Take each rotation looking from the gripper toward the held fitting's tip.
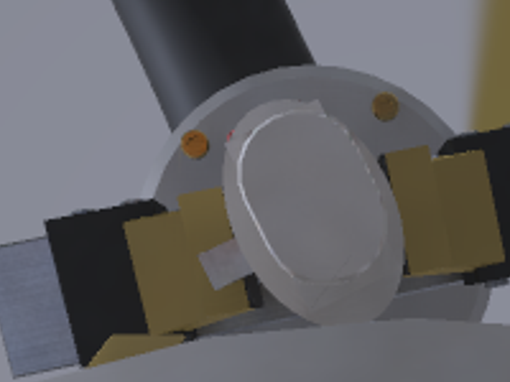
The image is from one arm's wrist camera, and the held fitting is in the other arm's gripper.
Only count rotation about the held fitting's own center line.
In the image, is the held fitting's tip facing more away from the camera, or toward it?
Toward

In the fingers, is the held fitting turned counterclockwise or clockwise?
Clockwise
